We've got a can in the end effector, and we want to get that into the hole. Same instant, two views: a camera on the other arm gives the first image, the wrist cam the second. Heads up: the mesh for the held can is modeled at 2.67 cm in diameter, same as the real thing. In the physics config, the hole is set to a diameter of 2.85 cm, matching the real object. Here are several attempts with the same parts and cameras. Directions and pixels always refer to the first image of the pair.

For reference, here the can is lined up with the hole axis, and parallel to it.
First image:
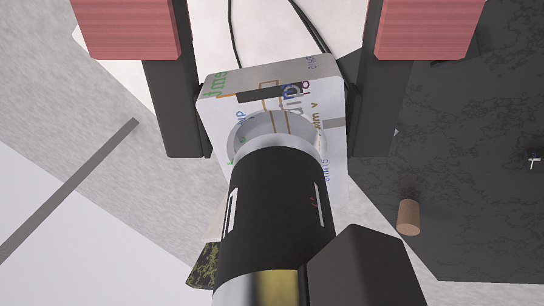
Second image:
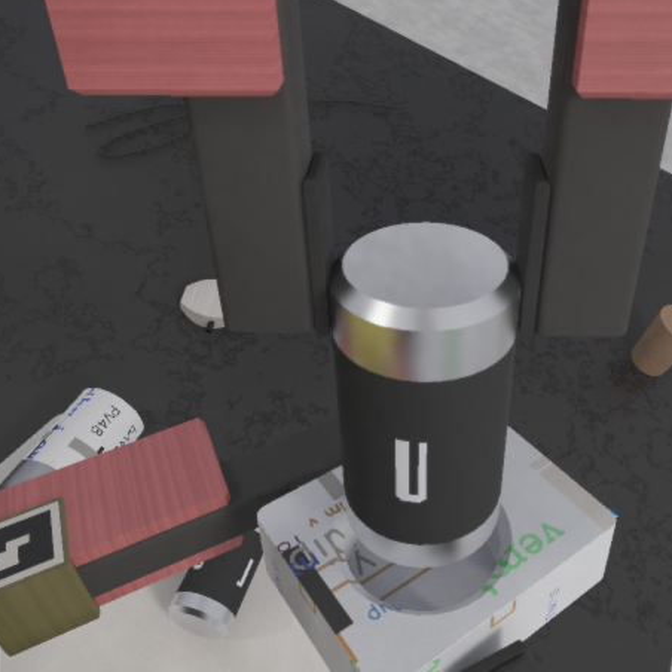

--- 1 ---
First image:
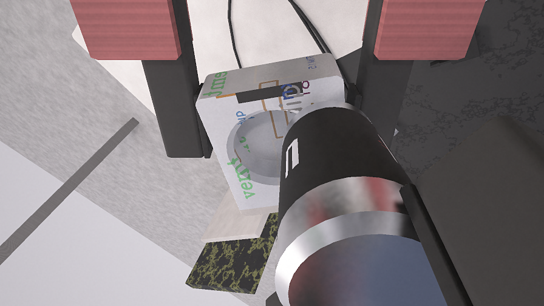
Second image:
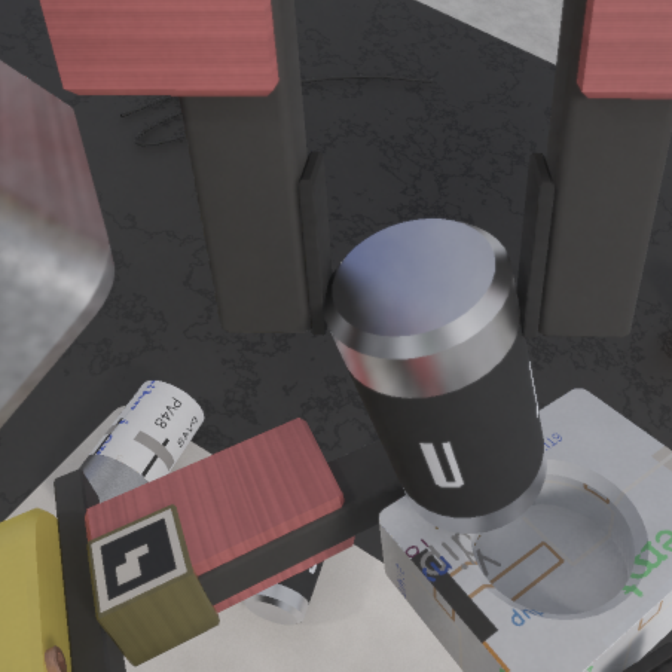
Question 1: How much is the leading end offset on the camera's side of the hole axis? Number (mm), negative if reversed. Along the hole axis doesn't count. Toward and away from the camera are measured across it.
4.7
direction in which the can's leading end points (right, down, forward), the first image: [0.04, -0.44, 0.90]

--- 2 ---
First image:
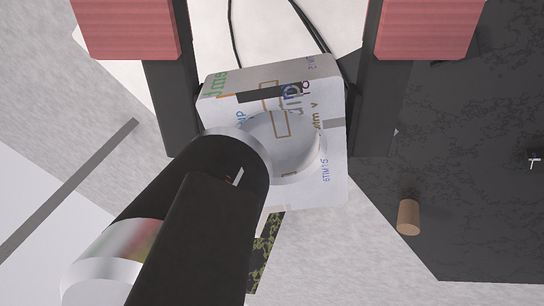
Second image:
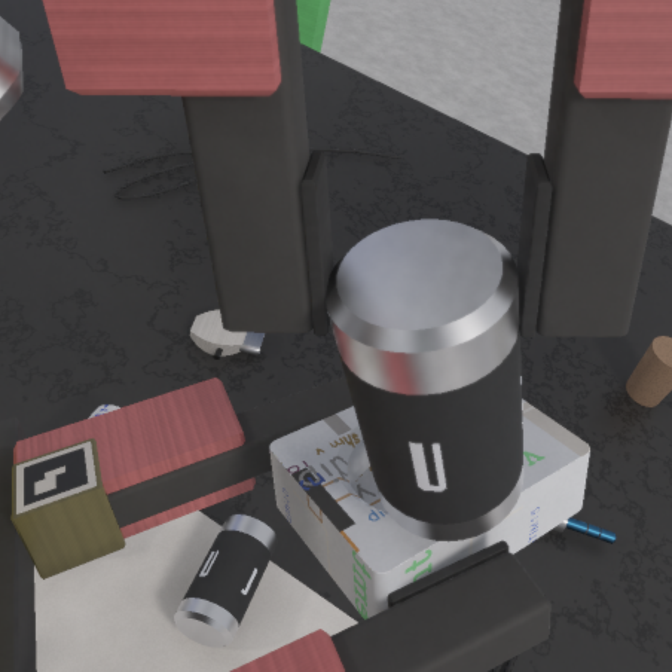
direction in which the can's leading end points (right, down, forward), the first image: [0.16, -0.45, 0.88]

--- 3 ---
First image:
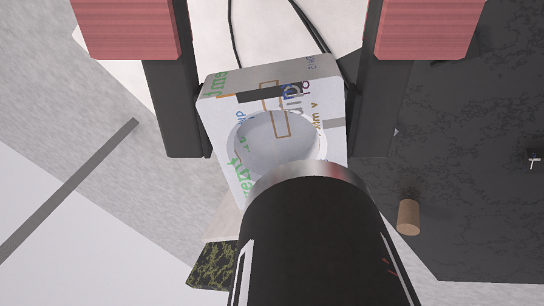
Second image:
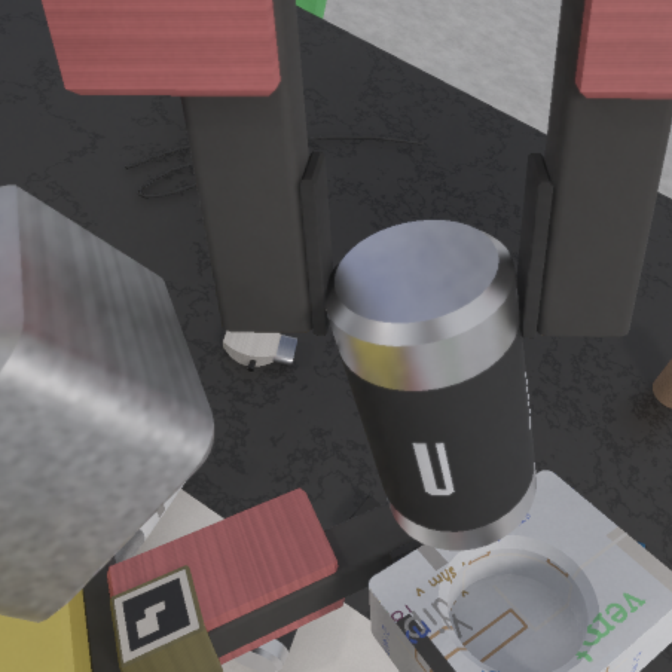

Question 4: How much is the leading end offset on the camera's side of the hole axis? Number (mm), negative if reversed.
10.5
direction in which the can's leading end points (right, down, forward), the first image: [0.01, -0.47, 0.88]

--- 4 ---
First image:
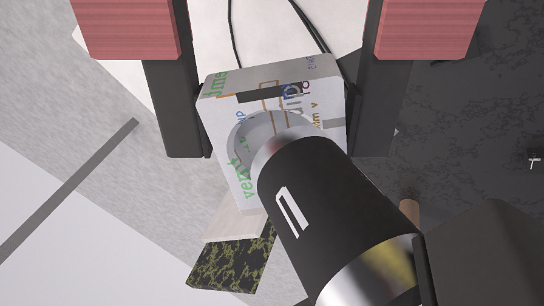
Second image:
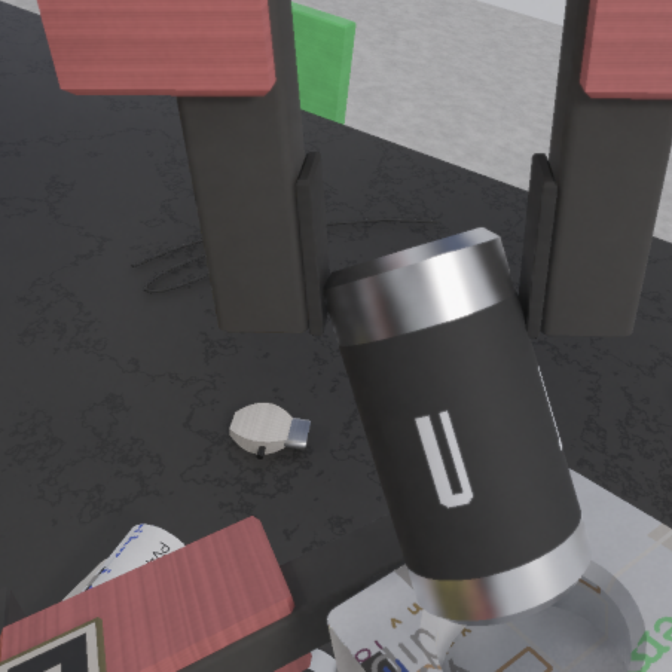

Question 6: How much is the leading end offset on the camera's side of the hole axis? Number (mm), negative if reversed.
1.1
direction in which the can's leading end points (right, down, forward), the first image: [-0.39, -0.56, 0.73]
